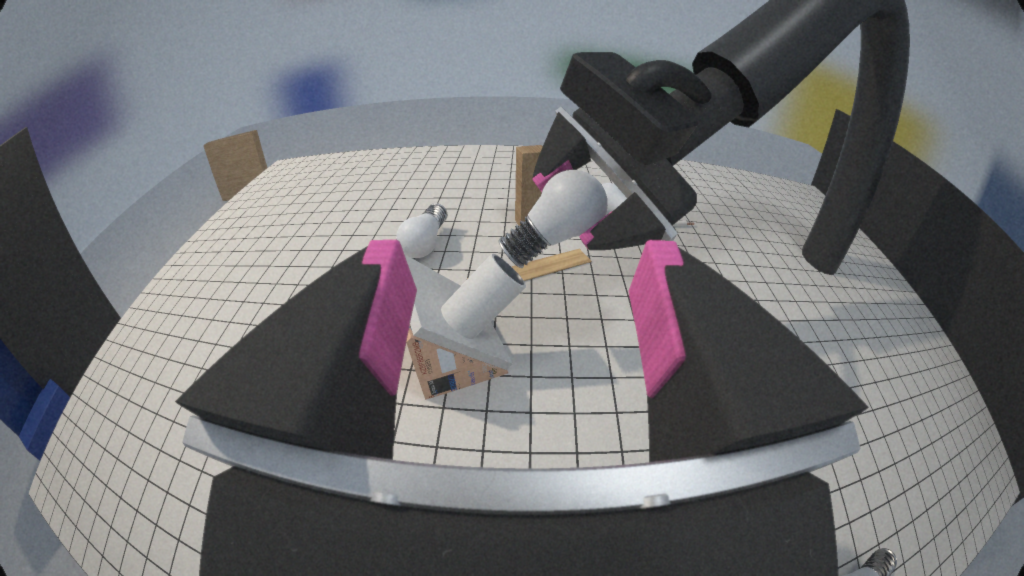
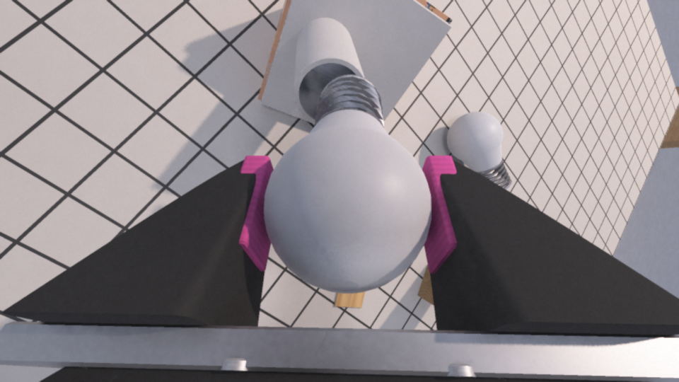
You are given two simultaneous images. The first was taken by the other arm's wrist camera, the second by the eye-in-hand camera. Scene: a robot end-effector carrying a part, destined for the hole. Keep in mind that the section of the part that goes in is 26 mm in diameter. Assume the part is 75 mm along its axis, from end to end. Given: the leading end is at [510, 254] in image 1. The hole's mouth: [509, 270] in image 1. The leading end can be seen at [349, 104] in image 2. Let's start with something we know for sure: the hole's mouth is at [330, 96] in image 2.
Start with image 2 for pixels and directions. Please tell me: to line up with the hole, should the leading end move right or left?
Left
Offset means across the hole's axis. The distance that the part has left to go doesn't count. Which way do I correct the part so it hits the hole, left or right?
left
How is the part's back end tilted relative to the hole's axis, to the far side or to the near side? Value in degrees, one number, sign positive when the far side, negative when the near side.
-1
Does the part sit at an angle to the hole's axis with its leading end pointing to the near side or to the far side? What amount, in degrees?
1° to the far side
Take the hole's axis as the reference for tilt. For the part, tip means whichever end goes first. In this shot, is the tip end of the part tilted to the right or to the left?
It's tilted to the right.
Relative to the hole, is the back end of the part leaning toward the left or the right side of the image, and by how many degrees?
Toward the left side, 7 degrees
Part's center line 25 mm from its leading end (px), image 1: [539, 230]
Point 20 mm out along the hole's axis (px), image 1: [530, 248]
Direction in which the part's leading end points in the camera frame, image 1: [-0.76, 0.59, 0.26]
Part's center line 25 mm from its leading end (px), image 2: [348, 141]
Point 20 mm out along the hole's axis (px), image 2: [334, 122]
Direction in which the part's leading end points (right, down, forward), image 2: [0.04, -0.75, 0.66]
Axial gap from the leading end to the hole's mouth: 7.9 mm
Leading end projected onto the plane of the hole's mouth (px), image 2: [347, 94]
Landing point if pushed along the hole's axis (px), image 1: [502, 262]
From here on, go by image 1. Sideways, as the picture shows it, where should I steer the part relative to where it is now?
Further right
